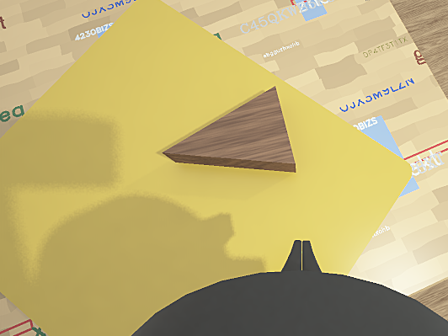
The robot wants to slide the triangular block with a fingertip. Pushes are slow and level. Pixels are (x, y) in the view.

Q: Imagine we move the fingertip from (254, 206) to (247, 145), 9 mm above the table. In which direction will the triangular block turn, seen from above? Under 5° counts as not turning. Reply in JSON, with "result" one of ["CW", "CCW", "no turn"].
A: {"result": "no turn"}

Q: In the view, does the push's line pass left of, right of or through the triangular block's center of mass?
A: Through it
